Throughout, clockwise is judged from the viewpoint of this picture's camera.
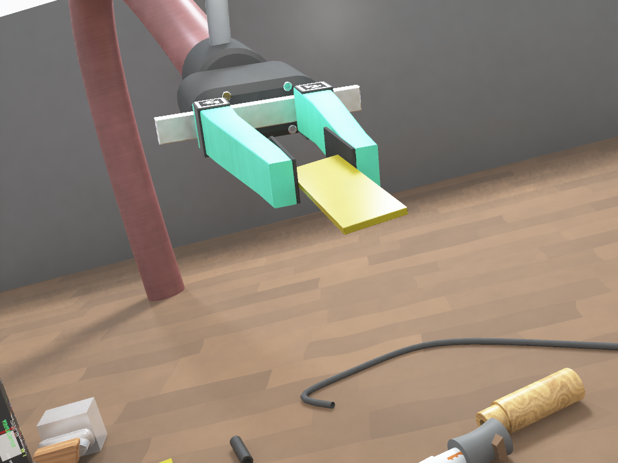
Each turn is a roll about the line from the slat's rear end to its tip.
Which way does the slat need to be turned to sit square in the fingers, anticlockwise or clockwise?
Clockwise
